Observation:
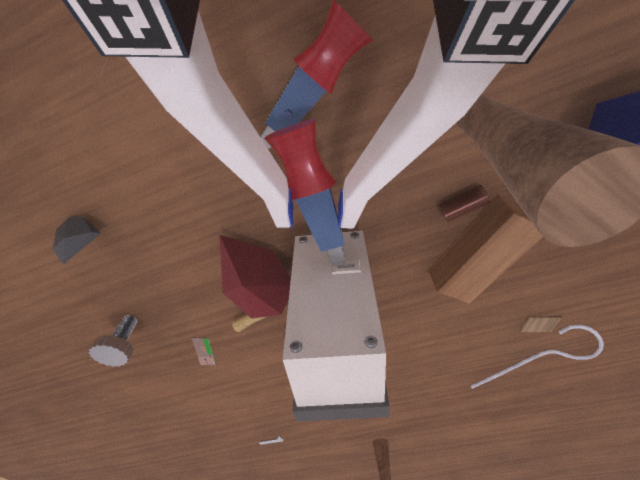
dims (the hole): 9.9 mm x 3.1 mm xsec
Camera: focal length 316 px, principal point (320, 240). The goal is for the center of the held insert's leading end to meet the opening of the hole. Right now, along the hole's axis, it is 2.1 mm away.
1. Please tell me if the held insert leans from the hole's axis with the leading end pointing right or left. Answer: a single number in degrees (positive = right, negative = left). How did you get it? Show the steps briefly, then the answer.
Leading end at (339, 265)
50 mm back along its center line: (308, 181)
If it were straight, that would be at (332, 181)
The difference has a component of 23.8 px left
At about 2.18 px/mm, that's 23.8 / 2.18 = 10.9 mm
Its back end leans asin(10.9 / 50) = 13° that way, so its leading end points right
Answer: 13
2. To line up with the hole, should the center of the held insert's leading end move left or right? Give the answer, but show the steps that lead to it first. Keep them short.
Leading end at (339, 265), hole at (345, 266)
Gap along the axis ≈ 2.1 mm
Pushed straight in, it lands at (340, 267)
Its miss has a component of 6.0 px left
Scale that way ≈ 1.83 px/mm
Offset = 6.0 / 1.83 = 3.3 mm
Answer: right
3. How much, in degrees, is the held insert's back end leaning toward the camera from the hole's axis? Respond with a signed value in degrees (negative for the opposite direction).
-7
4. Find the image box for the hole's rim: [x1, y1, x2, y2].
[336, 263, 354, 268]
